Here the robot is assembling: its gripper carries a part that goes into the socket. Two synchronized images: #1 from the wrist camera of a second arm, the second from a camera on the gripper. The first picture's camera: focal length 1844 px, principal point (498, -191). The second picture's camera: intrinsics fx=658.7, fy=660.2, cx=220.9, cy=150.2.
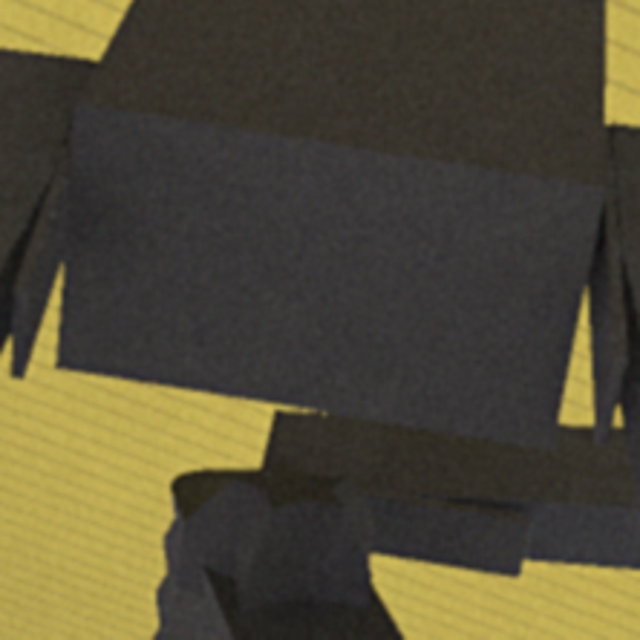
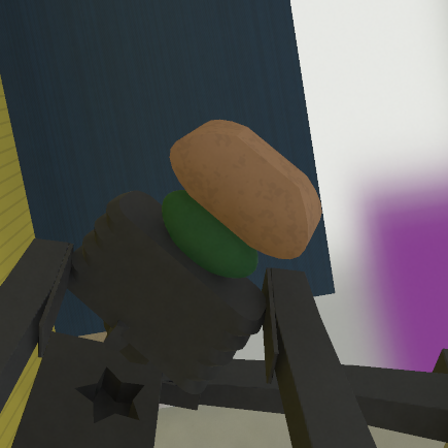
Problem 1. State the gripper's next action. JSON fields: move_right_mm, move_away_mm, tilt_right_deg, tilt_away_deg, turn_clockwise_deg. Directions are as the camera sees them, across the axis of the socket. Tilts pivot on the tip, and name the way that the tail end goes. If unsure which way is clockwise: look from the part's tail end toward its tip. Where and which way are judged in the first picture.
{"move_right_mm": -1.5, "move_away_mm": -1.4, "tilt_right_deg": 0, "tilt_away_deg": 19, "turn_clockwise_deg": -21}
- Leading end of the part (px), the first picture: (296, 486)
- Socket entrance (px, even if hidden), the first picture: (304, 313)
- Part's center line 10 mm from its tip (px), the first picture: (282, 586)
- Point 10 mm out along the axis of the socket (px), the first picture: (292, 400)
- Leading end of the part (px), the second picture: (121, 342)
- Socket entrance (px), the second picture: (112, 396)
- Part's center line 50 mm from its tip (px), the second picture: (229, 208)
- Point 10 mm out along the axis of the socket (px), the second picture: (119, 370)
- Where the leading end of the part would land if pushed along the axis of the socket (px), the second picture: (106, 398)
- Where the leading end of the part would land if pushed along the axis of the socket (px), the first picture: (321, 306)
